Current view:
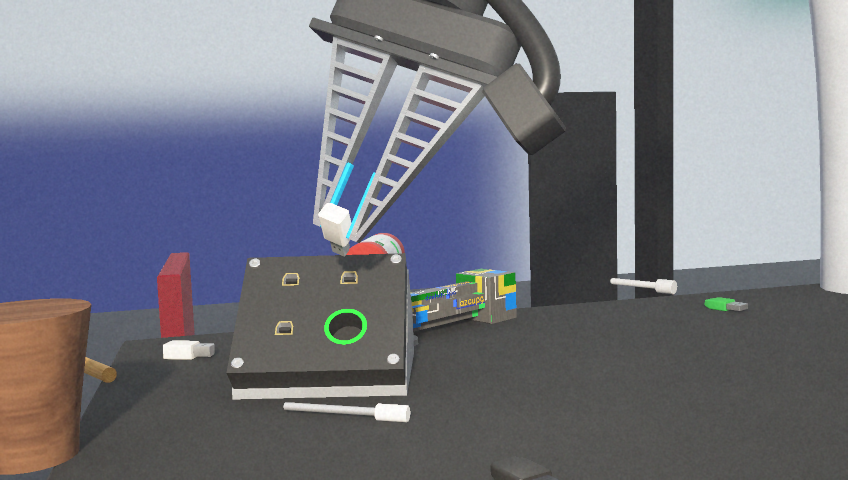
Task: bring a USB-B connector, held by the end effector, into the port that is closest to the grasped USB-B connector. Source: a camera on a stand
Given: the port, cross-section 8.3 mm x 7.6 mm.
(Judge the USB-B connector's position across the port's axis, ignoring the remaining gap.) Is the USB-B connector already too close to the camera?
Yes

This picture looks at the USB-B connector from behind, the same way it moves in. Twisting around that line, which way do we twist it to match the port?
Counterclockwise.

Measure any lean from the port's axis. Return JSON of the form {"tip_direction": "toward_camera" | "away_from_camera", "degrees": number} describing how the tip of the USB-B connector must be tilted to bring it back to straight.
{"tip_direction": "toward_camera", "degrees": 3.0}

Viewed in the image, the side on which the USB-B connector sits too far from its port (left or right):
Left

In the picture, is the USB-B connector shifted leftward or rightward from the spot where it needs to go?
It's shifted leftward.

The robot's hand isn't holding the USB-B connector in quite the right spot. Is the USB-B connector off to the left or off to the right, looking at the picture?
It's off to the left.
